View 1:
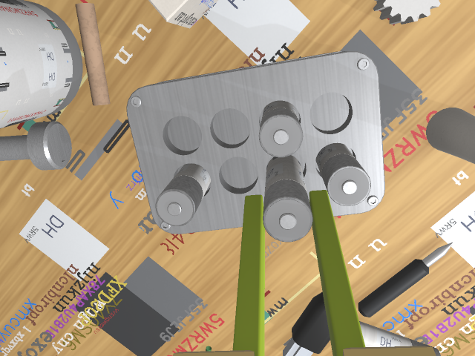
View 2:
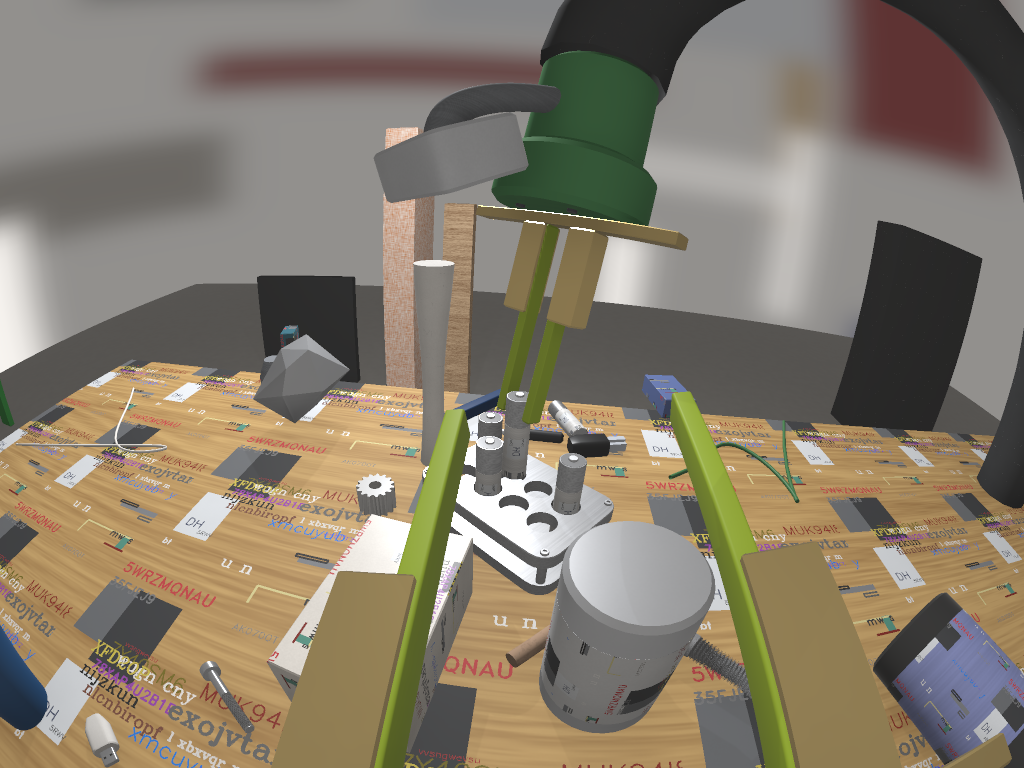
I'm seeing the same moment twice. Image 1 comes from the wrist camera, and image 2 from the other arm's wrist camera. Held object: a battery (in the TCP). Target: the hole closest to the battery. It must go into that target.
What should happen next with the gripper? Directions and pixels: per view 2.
It's lined up and straight, so push it straight in.
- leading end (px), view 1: [283, 170]
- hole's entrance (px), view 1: [286, 169]
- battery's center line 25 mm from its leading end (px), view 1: [285, 191]
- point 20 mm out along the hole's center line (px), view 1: [287, 184]
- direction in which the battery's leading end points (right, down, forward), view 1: [0.09, -0.30, 0.95]
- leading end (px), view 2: [513, 472]
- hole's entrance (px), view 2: [512, 474]
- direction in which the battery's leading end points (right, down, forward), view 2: [-0.06, 0.91, 0.41]
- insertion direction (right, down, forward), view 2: [-0.06, 0.91, 0.40]
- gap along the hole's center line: 1.4 mm
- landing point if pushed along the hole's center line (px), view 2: [513, 474]
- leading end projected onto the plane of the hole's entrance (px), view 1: [283, 169]
